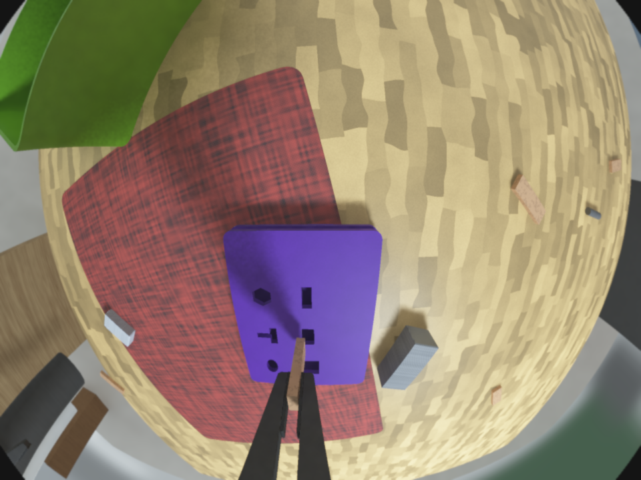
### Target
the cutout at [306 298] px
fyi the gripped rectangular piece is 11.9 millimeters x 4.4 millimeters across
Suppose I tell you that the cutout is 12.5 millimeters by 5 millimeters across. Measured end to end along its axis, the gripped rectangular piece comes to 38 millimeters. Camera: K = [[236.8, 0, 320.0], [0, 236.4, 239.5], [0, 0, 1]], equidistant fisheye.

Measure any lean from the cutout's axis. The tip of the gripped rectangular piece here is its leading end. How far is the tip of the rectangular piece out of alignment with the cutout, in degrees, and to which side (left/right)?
2 degrees, right
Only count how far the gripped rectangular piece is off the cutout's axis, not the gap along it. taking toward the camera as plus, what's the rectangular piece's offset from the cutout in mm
-27 mm
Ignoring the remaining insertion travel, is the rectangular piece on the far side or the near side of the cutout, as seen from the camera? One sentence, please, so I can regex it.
It is on the far side.
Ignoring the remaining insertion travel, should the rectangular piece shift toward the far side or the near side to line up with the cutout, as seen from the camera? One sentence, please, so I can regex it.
It should shift toward the near side.
